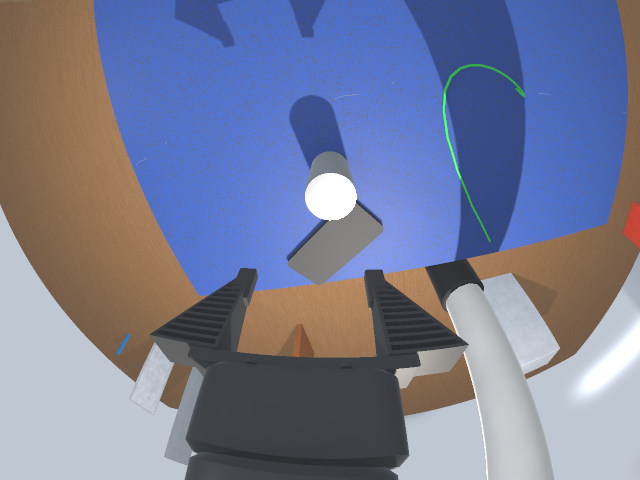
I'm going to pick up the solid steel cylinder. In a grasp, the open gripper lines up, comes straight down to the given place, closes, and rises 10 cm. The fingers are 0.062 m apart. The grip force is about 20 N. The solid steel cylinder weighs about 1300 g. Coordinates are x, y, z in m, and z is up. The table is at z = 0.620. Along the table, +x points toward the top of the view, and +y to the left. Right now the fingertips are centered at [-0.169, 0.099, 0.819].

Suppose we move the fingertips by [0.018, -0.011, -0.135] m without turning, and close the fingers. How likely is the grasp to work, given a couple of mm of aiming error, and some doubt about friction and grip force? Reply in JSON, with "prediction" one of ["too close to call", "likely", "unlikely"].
{"prediction": "unlikely"}

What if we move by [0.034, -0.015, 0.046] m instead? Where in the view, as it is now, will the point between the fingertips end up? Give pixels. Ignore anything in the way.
[342, 286]

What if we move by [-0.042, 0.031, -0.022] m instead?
[272, 296]

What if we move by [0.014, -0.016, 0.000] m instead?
[339, 255]

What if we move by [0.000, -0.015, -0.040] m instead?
[335, 237]
